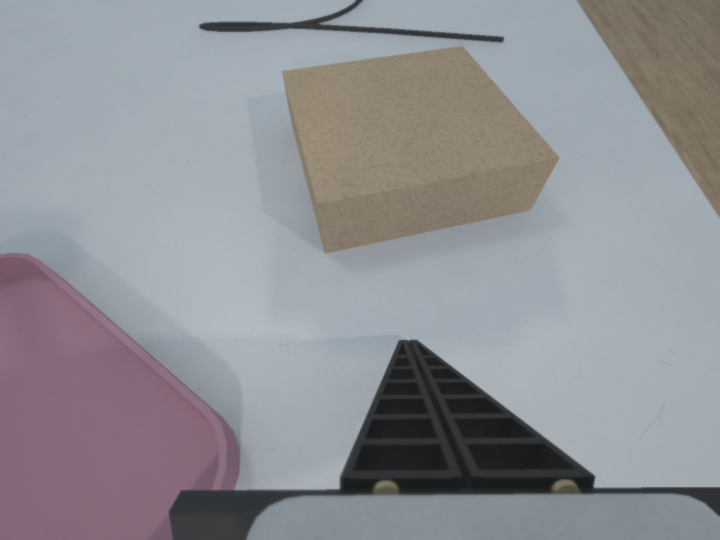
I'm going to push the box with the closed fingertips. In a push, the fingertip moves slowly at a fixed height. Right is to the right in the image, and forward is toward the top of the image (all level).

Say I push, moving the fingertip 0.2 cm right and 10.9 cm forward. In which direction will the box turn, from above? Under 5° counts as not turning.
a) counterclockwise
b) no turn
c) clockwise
b
